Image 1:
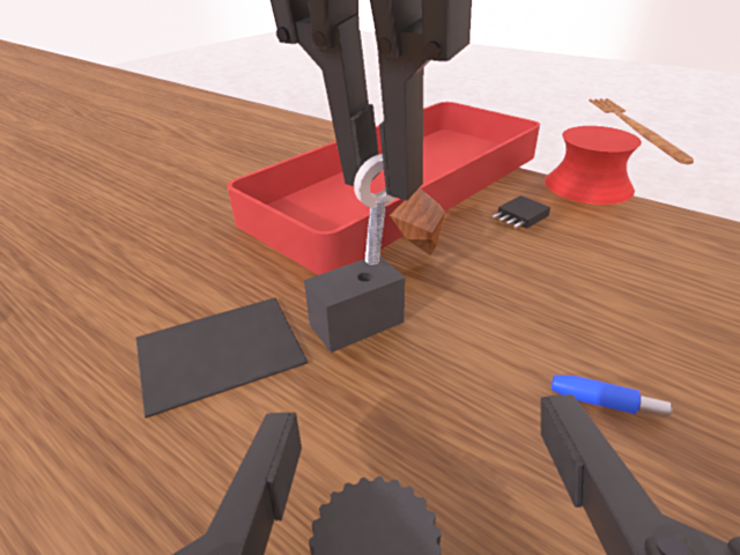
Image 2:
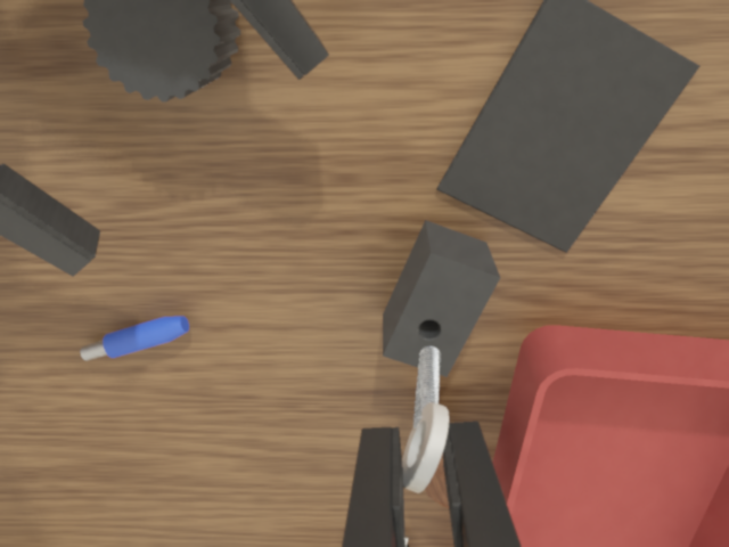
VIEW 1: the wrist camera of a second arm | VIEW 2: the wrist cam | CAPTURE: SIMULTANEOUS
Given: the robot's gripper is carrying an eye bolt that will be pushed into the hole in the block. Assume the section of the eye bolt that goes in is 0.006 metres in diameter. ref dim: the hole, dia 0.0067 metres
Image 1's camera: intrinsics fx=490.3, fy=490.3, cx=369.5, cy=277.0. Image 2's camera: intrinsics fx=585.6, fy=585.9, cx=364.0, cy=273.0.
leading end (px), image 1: (372, 260)
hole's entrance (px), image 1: (365, 276)
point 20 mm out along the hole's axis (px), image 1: (364, 236)
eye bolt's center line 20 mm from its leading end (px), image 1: (376, 220)
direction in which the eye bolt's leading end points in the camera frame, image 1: [-0.08, 0.78, 0.62]
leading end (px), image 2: (430, 353)
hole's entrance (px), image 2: (429, 330)
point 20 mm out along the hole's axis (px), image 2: (434, 370)
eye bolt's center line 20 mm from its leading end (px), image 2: (426, 398)
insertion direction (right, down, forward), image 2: [0.03, -0.45, 0.89]
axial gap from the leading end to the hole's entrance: 6 mm
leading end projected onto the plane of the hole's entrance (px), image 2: (428, 343)
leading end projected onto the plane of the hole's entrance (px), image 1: (372, 271)
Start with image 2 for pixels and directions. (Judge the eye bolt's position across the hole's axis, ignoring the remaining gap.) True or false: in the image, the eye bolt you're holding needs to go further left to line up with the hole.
False
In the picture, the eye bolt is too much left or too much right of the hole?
Too much left
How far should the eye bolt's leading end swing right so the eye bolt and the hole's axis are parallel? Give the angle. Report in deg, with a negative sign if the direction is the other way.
-6
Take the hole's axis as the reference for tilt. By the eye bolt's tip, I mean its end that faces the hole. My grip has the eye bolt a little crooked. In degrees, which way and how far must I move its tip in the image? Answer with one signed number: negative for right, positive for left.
6°
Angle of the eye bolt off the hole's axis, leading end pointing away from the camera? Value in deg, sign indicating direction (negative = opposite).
-1
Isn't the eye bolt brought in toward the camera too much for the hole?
No
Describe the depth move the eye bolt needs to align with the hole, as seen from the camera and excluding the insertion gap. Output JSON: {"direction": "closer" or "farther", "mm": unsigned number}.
{"direction": "closer", "mm": 5}
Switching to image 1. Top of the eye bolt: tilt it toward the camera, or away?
Away
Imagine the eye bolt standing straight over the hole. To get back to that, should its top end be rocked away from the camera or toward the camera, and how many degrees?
Away from the camera, 3 degrees.
